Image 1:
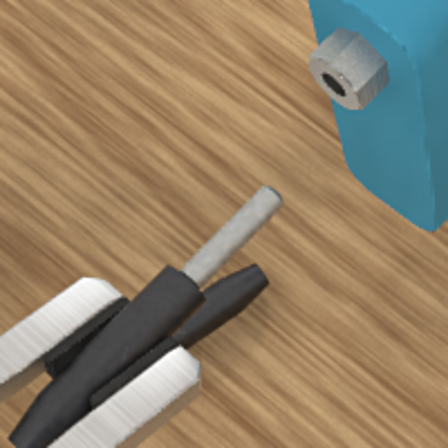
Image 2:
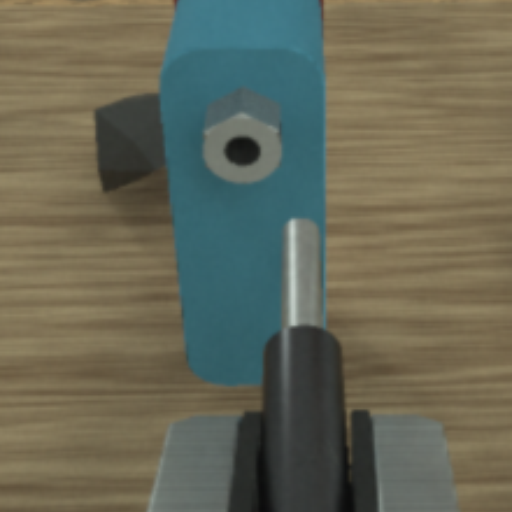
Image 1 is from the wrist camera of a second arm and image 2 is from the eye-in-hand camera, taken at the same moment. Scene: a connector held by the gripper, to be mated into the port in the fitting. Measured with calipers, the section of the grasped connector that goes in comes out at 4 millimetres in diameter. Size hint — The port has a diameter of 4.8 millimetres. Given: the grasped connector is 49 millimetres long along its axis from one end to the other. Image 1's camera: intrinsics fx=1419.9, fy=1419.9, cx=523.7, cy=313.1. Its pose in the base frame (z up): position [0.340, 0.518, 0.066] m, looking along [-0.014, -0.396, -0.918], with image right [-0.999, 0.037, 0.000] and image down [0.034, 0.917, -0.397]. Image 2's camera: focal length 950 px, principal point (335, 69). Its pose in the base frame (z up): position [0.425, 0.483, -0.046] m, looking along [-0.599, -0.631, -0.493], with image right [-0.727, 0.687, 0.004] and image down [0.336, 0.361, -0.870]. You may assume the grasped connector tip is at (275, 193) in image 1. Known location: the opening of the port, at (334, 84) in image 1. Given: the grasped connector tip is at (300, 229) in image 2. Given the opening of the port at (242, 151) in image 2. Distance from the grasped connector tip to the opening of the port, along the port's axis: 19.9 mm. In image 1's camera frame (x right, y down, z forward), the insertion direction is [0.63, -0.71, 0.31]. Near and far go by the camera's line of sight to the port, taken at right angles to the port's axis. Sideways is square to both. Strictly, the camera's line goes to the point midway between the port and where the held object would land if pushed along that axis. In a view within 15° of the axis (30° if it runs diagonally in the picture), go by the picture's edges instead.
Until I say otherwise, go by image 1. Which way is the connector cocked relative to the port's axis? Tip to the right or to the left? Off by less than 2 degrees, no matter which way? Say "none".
none
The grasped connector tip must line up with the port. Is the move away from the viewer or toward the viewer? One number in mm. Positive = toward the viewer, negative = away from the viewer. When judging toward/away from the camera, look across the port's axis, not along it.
-6
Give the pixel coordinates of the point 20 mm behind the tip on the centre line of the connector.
(176, 293)
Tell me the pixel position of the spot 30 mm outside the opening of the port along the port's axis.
(193, 224)
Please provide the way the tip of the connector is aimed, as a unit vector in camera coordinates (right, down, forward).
[0.63, -0.71, 0.31]
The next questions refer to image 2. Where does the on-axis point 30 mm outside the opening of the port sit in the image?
(229, 319)
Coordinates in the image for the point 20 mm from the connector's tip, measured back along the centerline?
(303, 370)
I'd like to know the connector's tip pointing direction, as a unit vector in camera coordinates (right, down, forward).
[-0.04, -0.49, 0.87]
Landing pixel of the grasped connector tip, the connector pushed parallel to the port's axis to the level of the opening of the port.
(299, 128)
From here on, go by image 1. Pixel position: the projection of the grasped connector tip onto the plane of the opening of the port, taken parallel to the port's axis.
(368, 99)
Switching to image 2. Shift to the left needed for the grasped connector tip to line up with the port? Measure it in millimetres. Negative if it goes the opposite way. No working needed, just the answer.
+7
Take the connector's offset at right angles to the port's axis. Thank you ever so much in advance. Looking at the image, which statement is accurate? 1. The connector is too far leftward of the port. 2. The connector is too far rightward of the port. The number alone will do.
2
